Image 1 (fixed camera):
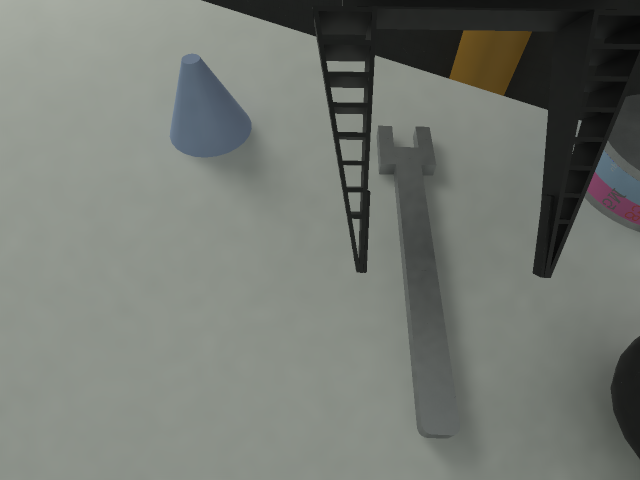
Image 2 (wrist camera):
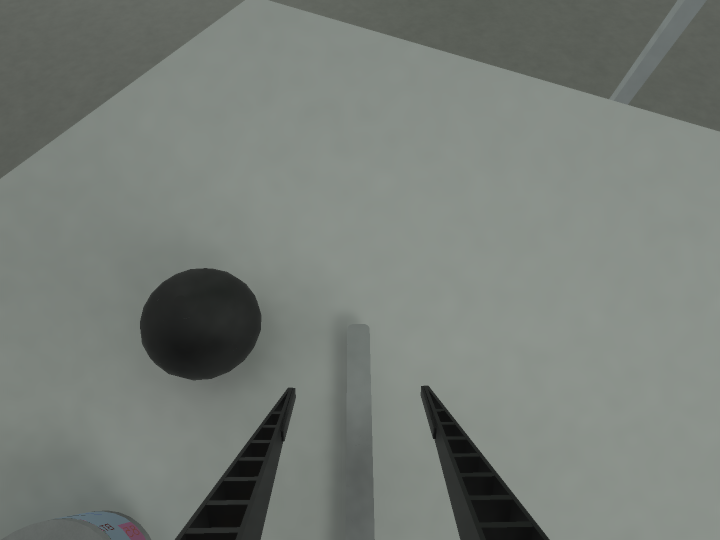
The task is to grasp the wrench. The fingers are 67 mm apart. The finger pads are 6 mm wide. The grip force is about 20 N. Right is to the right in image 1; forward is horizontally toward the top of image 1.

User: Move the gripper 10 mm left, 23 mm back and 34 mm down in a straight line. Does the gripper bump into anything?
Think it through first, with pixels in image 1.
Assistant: Path of the gripper's tip: (450, 273) to (416, 357)
Height above the table: 49 mm to 16 mm
Nothing is in the way.
Answer: No.
